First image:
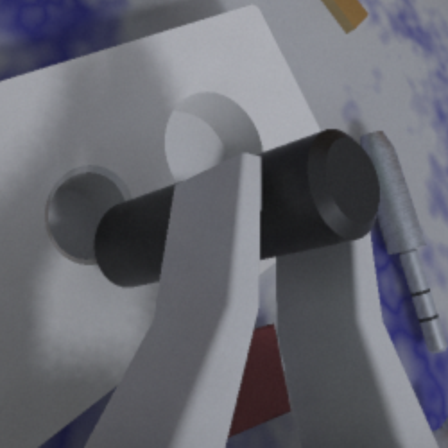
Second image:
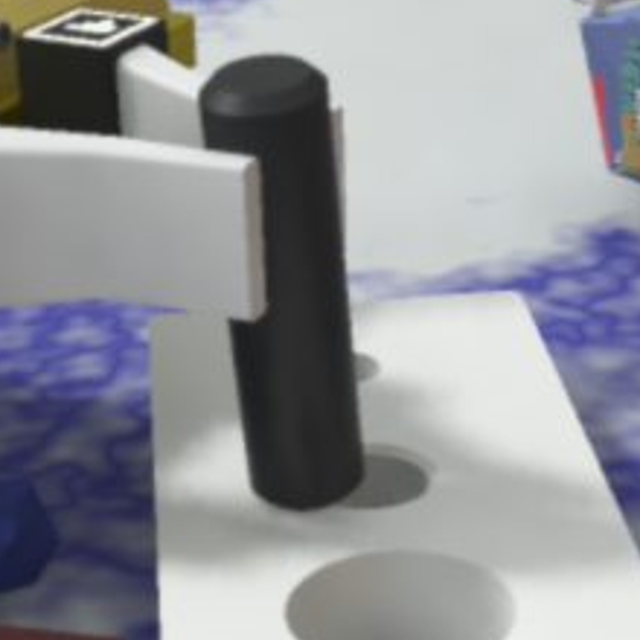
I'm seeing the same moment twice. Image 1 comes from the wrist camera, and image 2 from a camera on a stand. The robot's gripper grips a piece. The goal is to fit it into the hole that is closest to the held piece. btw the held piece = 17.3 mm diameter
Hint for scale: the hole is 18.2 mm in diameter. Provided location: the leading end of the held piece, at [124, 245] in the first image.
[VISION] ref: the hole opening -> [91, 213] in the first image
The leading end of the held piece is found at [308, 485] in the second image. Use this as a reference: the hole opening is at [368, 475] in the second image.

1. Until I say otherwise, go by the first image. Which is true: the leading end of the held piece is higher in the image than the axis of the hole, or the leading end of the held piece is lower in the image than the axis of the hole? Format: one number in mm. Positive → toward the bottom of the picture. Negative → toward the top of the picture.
9
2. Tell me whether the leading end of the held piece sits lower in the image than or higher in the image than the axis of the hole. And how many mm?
9 mm lower
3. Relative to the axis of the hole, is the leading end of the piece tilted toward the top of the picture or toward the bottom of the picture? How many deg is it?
4° up
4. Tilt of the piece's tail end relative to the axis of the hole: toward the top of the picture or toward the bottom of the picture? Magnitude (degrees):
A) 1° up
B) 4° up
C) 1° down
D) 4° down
D
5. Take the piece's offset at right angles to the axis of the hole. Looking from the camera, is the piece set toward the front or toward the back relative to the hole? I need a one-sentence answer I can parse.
It is set toward the back.
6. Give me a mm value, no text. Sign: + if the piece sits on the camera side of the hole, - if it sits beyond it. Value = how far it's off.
-4
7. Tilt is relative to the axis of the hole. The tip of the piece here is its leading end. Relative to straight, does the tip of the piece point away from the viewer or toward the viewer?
toward
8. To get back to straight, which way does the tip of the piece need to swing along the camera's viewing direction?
Away from the camera
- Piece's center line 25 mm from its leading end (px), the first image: [195, 224]
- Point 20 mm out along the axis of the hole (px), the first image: [134, 191]
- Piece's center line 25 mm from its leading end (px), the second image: [291, 339]
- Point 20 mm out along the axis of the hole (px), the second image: [365, 353]
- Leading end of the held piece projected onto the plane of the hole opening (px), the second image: [308, 491]
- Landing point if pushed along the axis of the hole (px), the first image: [122, 245]
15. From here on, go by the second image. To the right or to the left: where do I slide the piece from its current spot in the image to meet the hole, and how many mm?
To the right, 9 mm
